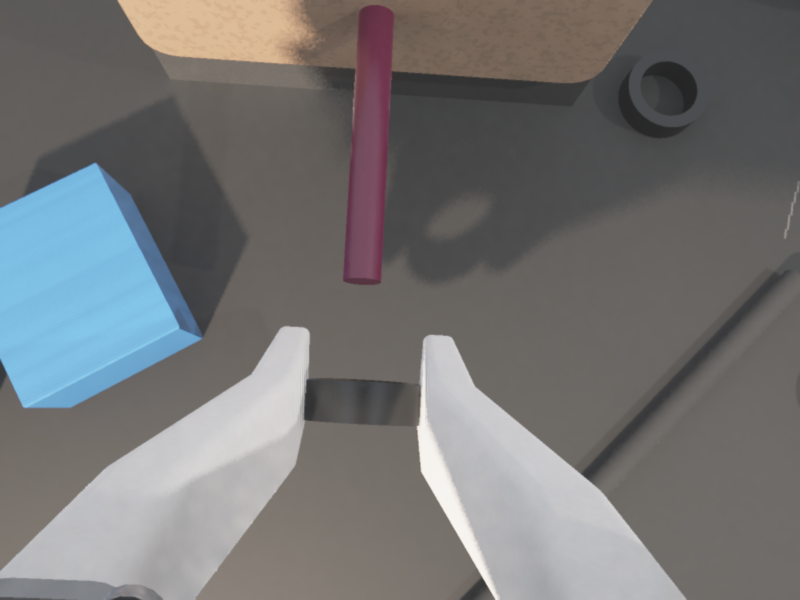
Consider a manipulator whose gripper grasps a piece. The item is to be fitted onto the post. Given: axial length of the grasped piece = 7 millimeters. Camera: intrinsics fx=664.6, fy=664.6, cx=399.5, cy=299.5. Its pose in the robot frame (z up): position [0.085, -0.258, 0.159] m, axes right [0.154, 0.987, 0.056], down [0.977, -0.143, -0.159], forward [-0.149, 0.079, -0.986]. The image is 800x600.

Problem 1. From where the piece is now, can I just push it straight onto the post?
Yes. It's lined up and straight, so guide it straight on.

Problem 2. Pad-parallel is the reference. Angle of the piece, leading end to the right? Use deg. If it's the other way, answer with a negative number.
0

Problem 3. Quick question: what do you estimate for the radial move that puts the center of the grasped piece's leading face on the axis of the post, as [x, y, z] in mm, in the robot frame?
[-0.3, -1.3, 0.0]

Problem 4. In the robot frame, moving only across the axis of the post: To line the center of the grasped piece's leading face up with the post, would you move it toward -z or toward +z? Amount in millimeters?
0.0 mm

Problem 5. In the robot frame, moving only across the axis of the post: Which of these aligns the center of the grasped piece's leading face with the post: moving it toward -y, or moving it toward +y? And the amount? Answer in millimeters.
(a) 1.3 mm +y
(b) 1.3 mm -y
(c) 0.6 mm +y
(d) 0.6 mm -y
b

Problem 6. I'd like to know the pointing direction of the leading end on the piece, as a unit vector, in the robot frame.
[-0.98, 0.21, 0.00]

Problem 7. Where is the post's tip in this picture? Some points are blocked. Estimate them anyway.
(362, 281)

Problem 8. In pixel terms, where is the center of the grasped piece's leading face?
(364, 381)

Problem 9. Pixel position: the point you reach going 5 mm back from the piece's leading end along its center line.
(362, 410)

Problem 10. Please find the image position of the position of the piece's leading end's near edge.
(364, 379)

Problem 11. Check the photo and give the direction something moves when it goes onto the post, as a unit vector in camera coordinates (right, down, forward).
[0.04, -0.99, 0.16]

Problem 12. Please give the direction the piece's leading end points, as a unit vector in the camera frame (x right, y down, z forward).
[0.05, -0.99, 0.16]

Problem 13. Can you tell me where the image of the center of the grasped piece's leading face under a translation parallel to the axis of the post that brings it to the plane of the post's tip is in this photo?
(369, 281)

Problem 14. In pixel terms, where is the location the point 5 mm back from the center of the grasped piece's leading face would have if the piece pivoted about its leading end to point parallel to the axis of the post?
(362, 410)

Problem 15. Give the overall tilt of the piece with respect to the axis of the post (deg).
0°
